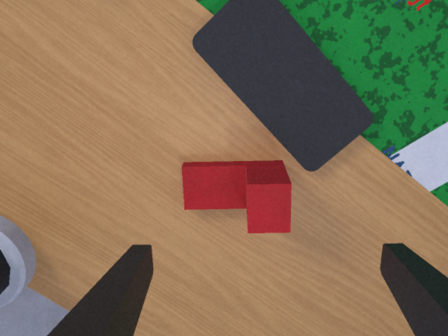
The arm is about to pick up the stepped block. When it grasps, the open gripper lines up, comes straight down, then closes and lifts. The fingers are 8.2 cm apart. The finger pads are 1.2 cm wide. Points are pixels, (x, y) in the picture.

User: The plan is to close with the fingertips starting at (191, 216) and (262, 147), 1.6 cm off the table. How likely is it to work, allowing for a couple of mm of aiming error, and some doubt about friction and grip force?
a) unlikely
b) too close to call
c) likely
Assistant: a
